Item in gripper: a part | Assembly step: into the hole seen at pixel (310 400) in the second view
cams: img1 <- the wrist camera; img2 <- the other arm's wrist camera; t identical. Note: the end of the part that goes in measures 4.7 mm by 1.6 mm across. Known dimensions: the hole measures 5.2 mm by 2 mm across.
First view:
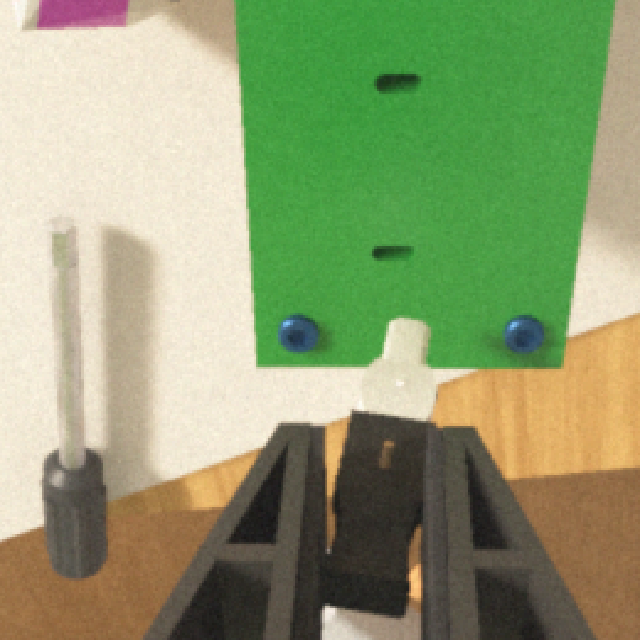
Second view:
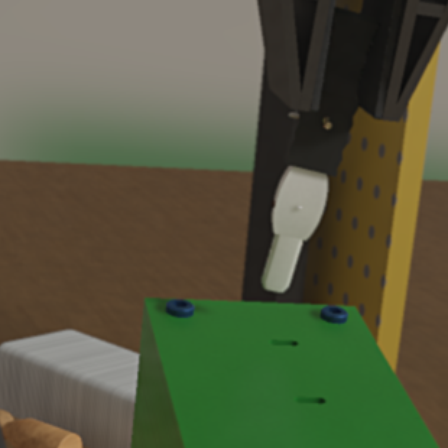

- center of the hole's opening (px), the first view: [398, 83]
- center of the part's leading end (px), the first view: [410, 323]
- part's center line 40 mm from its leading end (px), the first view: [372, 538]
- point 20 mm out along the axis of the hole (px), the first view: [405, 163]
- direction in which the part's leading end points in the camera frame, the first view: [0.13, -0.59, 0.80]
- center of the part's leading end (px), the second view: [273, 289]
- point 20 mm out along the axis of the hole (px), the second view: [329, 282]
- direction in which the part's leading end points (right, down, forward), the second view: [-0.29, 0.82, 0.49]
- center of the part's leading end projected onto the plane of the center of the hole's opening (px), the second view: [267, 329]
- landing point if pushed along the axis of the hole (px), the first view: [408, 289]

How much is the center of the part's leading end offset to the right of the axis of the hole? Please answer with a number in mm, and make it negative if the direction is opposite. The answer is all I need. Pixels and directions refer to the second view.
-8.7

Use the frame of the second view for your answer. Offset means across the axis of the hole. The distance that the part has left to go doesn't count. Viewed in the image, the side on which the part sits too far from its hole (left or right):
Left

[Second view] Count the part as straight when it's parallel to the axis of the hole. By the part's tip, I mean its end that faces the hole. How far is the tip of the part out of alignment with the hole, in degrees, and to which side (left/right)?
8 degrees, left

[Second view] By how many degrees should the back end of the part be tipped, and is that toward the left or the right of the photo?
8°, toward the left.

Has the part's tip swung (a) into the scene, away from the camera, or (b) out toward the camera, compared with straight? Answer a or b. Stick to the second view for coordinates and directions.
a

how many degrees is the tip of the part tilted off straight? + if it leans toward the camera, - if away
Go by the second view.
-2°

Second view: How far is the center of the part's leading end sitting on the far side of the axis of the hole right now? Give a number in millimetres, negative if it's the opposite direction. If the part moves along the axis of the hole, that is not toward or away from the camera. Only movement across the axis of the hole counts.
23.5

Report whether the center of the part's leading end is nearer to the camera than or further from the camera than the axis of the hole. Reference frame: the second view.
further

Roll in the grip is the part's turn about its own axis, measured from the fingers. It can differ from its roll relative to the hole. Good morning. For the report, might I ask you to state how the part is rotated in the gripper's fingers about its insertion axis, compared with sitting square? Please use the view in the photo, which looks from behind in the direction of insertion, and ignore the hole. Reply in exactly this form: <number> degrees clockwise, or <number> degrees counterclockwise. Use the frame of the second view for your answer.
6 degrees clockwise

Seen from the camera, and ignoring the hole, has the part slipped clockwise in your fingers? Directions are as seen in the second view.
Yes

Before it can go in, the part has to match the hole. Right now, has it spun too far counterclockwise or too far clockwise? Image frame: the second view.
clockwise

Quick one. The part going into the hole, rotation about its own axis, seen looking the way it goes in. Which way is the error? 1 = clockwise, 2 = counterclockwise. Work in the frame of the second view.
1

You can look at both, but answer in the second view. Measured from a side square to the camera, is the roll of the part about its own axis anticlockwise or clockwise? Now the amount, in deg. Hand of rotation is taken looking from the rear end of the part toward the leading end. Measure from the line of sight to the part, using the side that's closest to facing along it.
anticlockwise, 12°
